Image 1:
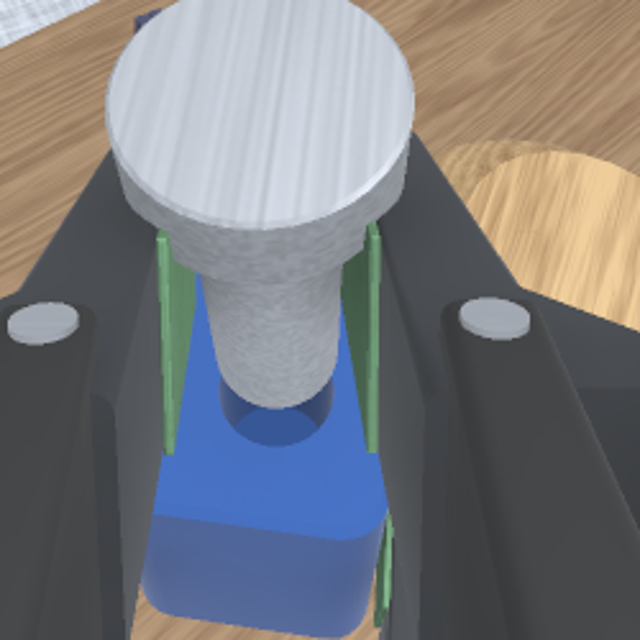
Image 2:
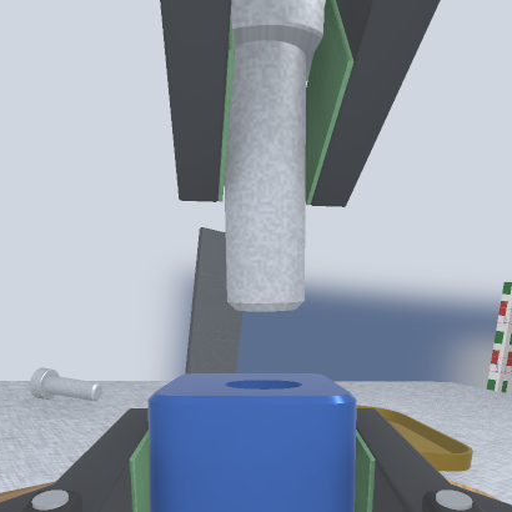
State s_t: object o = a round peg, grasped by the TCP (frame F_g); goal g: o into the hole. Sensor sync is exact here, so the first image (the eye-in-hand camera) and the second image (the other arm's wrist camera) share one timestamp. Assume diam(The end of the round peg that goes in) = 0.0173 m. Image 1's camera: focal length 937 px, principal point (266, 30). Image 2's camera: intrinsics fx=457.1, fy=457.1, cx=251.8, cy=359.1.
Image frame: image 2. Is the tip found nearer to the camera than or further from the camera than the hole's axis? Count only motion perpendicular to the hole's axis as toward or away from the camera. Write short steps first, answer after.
Image 2: tip at (265, 309), hole at (263, 384)
Image 1: tip at (277, 351), hole at (276, 389)
Let g be the gap along the axis, d the offset away from image 2's camera, and s the offset to the right in image 2
s ≈ 0.6 mm
In image 2 it looks 16.8 mm out along the axis: 0.99 g + 0.12 d = 16.8
In image 1 it looks 5.1 mm out along the axis: 0.44 g + 0.89 d - 0.14 s = 5.1
Solving: g = 17.3 mm, d = -2.7 mm
So: Nearer
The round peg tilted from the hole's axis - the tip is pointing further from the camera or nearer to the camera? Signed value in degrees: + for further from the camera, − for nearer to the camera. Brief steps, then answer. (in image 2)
Tip at (265, 309)
50 mm back along its center line: (263, 64)
If it were straight, that would be at (266, 78)
The difference has a component of 14.9 px nearer to the camera
At about 2.66 px/mm, that's 14.9 / 2.66 = 5.6 mm
Its rear end leans asin(5.6 / 50) = 6° that way, so its tip points further from the camera
So: 6
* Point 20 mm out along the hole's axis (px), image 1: (276, 323)
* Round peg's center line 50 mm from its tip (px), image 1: (263, 158)
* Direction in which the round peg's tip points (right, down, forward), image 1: [0.04, 0.65, 0.76]
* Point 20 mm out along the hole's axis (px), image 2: (263, 297)
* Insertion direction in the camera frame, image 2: [0.00, 1.00, 0.07]
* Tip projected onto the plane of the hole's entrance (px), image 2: (265, 385)
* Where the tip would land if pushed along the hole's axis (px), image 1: (277, 406)
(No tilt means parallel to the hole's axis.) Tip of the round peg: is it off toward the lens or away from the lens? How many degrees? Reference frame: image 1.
Away from the lens, 6°
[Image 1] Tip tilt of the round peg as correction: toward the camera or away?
As correction, the tip should be tilted 6° toward the camera.
